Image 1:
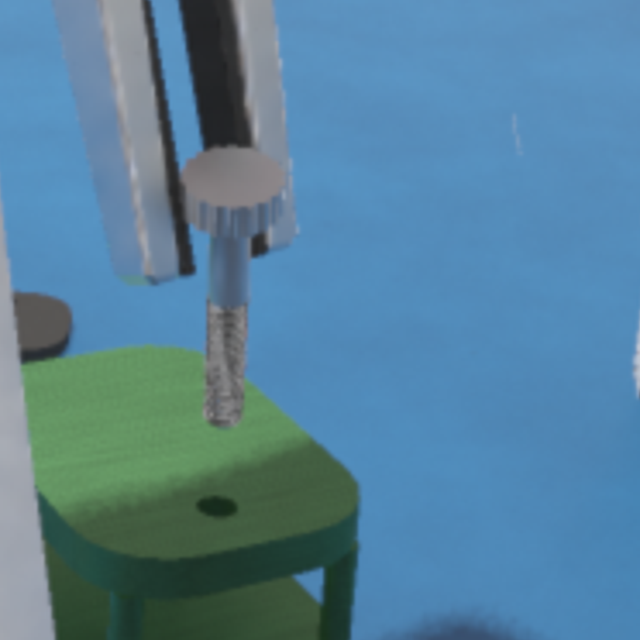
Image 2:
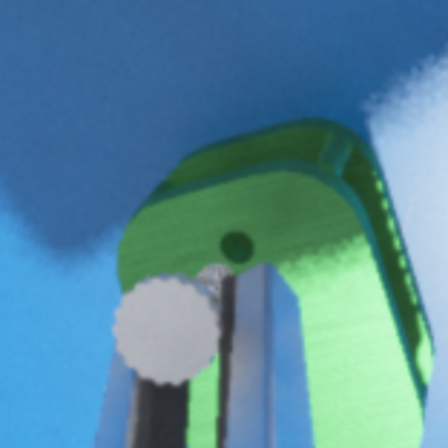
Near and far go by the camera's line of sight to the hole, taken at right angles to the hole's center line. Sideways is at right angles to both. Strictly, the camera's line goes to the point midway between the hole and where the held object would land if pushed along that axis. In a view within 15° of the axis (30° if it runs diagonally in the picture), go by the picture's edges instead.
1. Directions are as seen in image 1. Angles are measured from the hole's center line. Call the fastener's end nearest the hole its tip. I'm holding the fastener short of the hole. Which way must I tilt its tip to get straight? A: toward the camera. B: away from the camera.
A
